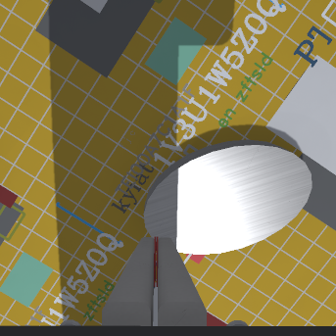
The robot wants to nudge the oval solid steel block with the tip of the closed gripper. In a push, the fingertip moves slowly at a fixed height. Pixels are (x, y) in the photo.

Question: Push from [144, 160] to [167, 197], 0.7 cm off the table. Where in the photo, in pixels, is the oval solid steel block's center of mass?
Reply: [224, 196]

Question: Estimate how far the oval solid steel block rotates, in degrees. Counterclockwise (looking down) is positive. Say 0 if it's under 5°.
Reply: 17
